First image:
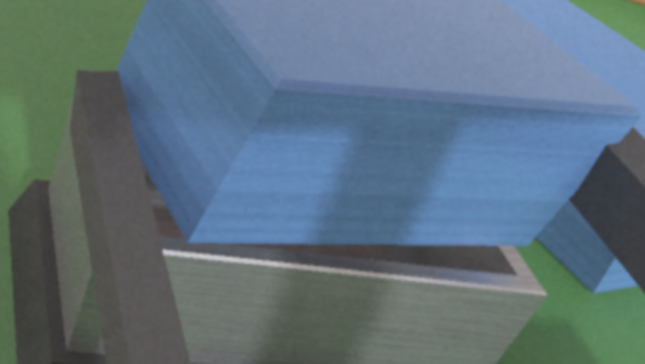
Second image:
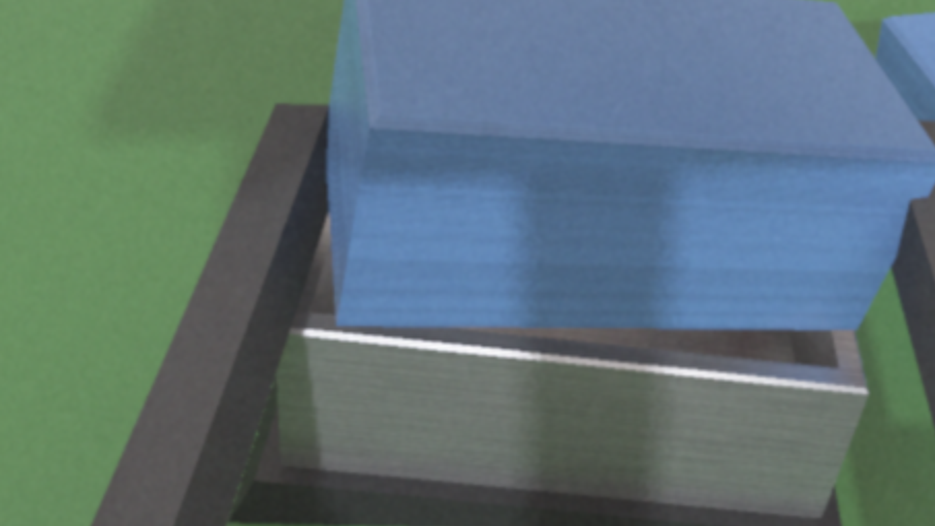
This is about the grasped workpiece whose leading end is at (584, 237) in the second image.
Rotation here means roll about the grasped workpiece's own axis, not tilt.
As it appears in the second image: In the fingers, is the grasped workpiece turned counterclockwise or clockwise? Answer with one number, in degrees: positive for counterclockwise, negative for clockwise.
14
